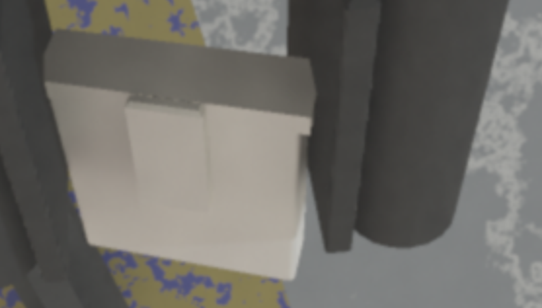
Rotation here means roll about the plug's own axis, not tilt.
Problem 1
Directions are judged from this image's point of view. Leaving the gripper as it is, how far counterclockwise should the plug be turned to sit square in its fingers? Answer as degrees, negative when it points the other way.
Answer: +19
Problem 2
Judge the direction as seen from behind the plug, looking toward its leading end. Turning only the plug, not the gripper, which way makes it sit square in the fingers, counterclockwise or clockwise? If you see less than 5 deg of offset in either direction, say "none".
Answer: counterclockwise
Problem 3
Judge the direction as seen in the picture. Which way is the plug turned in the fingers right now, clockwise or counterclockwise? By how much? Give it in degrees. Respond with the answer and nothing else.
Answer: 19 deg clockwise
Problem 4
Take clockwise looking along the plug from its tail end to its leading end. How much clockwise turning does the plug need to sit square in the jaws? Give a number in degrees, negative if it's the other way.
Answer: -19
